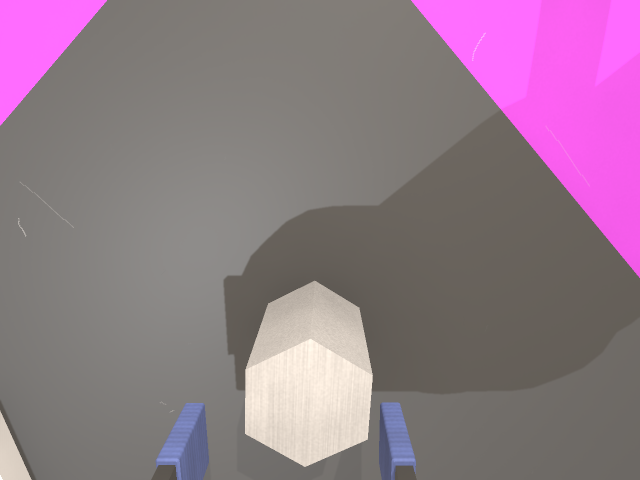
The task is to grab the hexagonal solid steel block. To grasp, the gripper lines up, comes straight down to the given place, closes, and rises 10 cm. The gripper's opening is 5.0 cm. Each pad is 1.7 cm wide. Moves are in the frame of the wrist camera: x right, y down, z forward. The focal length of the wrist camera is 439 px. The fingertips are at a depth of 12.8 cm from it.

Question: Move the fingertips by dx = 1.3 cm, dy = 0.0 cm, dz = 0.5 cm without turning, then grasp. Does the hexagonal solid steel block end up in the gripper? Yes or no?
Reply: No
